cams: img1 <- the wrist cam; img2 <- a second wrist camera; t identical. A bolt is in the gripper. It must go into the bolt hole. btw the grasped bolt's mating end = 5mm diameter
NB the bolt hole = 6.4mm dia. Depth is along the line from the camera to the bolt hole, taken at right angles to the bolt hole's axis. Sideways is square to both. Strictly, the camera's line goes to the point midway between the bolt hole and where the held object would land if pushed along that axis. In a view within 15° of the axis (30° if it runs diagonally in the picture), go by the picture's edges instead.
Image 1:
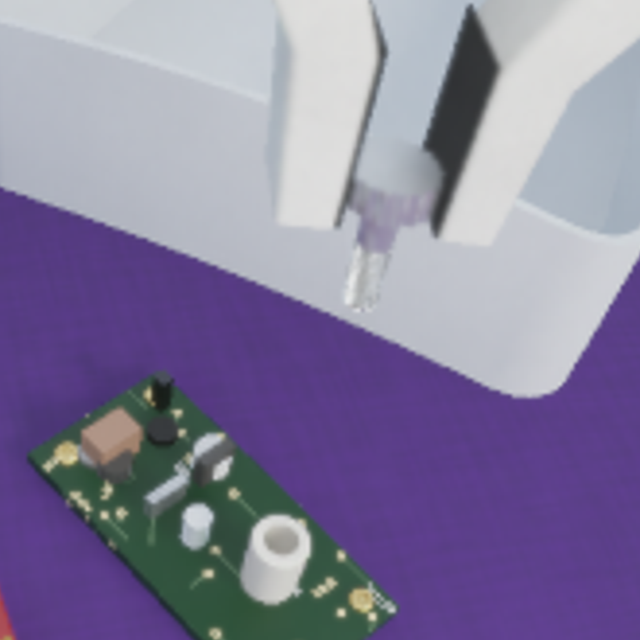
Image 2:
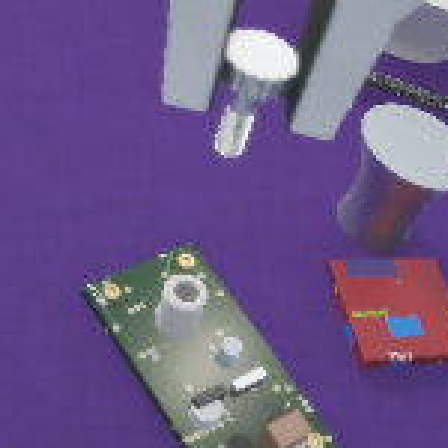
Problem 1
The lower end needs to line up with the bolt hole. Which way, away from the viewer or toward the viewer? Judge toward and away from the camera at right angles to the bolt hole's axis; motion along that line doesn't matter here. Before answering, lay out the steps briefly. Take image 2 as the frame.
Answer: Image 2: lower end at (227, 148), bolt hole at (186, 291)
Image 1: lower end at (359, 299), bolt hole at (281, 540)
Let g be the gap along the axis, d the offset away from image 2's camera, and s the offset to the right in image 2
s ≈ -0.8 mm
In image 2 it looks 27.0 mm out along the axis: 0.6 g + 0.8 d = 27.0
In image 1 it looks 34.1 mm out along the axis: 0.53 g - 0.82 d - 0.19 s = 34.1
Solving: g = 53.8 mm, d = -6.6 mm
=> Away
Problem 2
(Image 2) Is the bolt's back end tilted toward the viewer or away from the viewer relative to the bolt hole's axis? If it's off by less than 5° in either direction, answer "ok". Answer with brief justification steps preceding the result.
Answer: If it were straight, the bolt would be seen about 47° from end-on
It's seen about 46° from end-on
Its back end leans 47 - 46 = 1° toward the viewer, so its lower end points away from the viewer
=> ok
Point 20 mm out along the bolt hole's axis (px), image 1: (304, 475)
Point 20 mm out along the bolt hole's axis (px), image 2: (203, 239)
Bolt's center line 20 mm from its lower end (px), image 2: (256, 67)
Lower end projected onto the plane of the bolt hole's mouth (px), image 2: (176, 310)
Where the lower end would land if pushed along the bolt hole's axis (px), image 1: (288, 509)
